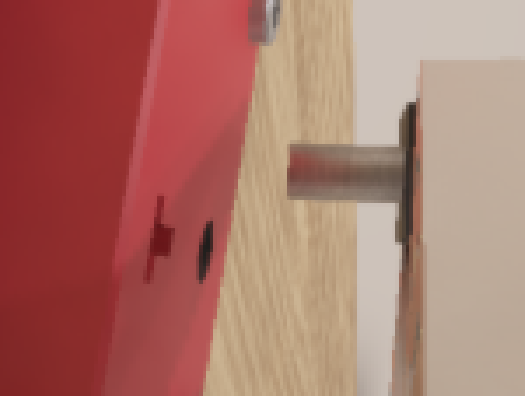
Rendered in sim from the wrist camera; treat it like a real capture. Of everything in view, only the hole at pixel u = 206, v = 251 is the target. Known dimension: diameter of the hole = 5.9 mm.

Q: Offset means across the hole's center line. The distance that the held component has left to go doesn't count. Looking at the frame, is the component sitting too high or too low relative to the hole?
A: Too high

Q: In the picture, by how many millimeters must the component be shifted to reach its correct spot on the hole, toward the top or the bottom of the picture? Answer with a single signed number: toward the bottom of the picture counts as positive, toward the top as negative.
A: +8.7 mm

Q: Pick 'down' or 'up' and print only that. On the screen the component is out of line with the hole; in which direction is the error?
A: up

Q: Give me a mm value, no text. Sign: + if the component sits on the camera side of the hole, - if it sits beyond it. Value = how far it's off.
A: -9.2

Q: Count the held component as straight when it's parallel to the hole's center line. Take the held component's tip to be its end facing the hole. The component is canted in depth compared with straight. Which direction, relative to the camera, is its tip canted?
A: Toward the camera

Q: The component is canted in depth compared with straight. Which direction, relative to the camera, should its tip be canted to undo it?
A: Away from the camera

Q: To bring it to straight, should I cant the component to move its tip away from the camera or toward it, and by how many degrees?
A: Tip away from the camera, 7°

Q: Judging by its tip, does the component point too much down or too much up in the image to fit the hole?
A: down
